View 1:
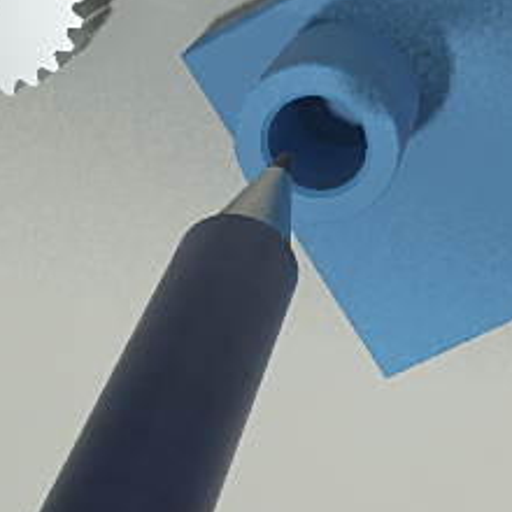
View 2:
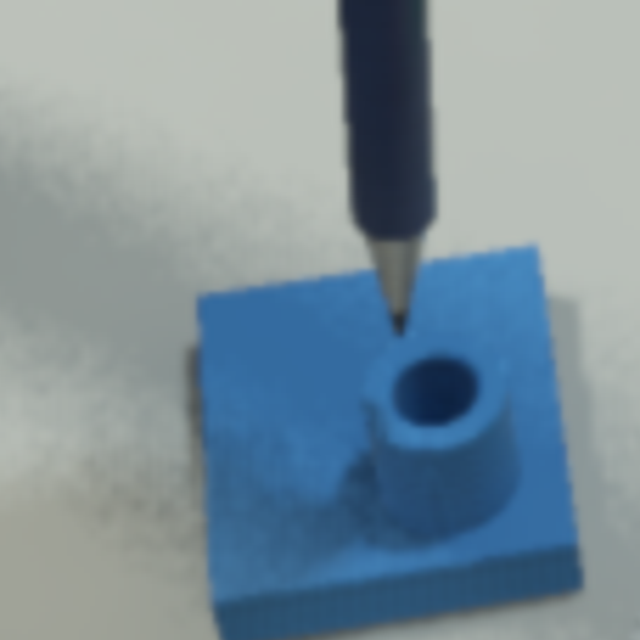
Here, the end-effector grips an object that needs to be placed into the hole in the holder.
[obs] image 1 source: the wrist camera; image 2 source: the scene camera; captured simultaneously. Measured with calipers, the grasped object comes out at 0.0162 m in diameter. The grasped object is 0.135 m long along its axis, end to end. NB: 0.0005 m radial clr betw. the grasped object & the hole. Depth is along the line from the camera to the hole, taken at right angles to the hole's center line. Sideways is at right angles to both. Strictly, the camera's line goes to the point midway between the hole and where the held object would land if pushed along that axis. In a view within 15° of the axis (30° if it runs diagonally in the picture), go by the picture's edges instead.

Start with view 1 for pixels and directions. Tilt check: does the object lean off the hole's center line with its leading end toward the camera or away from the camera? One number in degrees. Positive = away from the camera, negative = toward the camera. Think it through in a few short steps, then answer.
If it were straight, the object would be seen about 22° from end-on
It's seen about 30° from end-on
Its tail end leans 30 - 22 = 8° away from the camera, so its leading end points toward the camera
=> -8

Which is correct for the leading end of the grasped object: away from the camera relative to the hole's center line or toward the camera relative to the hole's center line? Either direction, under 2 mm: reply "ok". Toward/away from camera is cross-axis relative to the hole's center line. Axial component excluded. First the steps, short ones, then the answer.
View 1: leading end at (286, 156), hole at (316, 145)
View 2: leading end at (400, 333), hole at (434, 388)
Let g be the gap along the axis, d the offset away from view 1's camera, and s the offset to the right in view 1
s ≈ -3.2 mm
In view 1 it looks 3.6 mm out along the axis: 0.36 g + 0.93 d + 0.02 s = 3.6
In view 2 it looks 11.5 mm out along the axis: 0.6 g + 0.36 d + 0.71 s = 11.5
Solving: g = 26.8 mm, d = -6.4 mm
=> toward
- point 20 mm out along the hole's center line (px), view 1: (293, 185)
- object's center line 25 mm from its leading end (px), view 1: (249, 241)
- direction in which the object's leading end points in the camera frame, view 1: [0.04, -0.53, 0.85]
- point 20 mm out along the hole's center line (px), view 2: (422, 326)
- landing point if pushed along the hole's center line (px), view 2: (415, 416)
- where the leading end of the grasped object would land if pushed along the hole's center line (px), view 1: (318, 104)

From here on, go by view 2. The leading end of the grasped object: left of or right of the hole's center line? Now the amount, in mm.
left, 4.5 mm

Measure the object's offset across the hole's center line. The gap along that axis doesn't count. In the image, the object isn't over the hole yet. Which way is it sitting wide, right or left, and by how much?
Left, 4.5 mm
